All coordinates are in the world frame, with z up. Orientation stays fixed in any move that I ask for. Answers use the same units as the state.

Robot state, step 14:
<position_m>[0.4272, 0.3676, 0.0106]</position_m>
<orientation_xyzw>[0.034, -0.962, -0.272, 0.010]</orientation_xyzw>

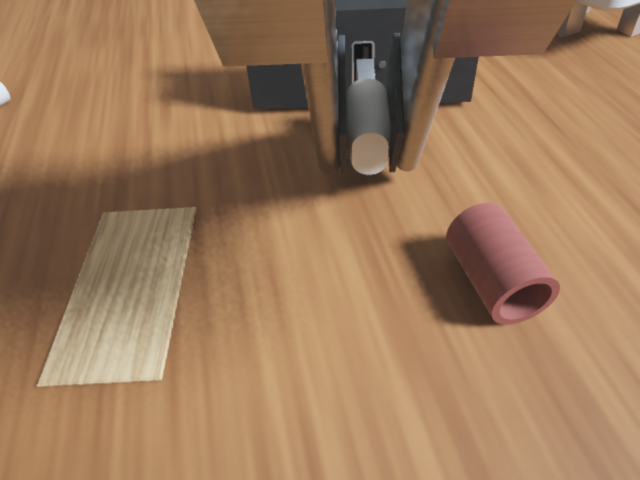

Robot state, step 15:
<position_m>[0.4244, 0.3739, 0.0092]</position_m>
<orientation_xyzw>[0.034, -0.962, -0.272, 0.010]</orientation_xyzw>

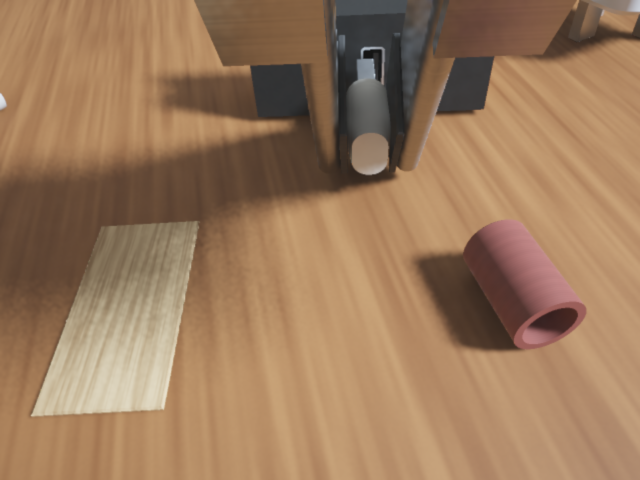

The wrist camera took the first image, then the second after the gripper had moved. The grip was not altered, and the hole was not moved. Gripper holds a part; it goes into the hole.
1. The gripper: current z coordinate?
0.0092 m
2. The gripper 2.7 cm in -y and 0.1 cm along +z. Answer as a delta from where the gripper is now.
[0.0000, -0.0270, 0.0010]
